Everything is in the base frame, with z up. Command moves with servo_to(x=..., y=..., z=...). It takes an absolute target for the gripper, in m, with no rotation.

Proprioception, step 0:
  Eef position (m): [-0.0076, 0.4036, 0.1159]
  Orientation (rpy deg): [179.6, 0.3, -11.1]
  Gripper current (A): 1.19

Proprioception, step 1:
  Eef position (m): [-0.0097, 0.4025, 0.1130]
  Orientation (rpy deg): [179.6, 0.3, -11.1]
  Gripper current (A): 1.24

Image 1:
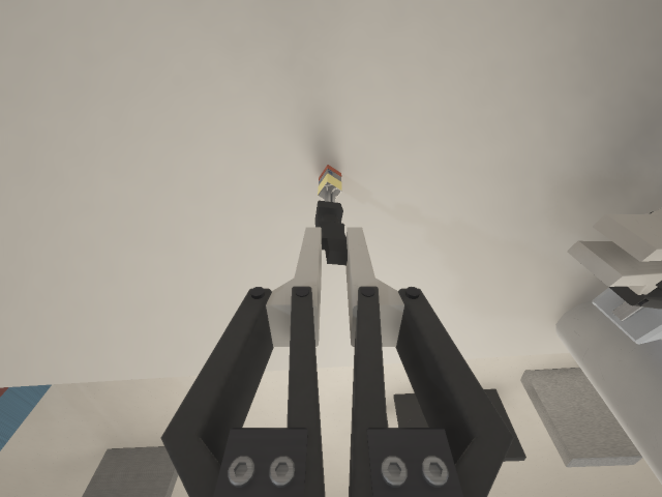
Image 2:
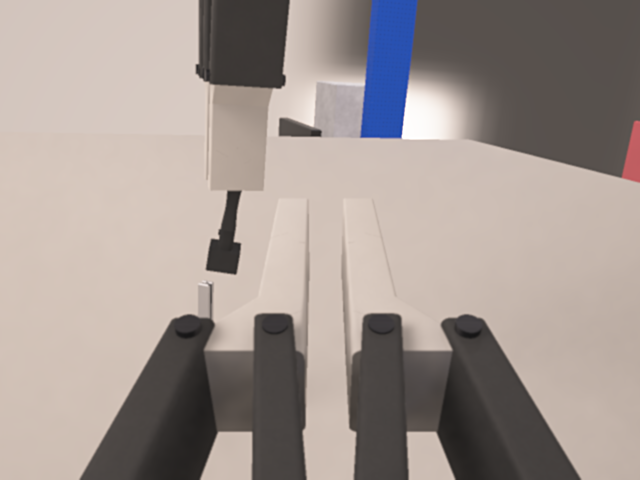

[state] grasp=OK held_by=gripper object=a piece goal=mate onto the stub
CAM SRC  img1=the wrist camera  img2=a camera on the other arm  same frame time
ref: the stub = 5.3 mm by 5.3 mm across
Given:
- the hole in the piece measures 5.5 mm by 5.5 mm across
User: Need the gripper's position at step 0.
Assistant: [-0.0076, 0.4036, 0.1159]
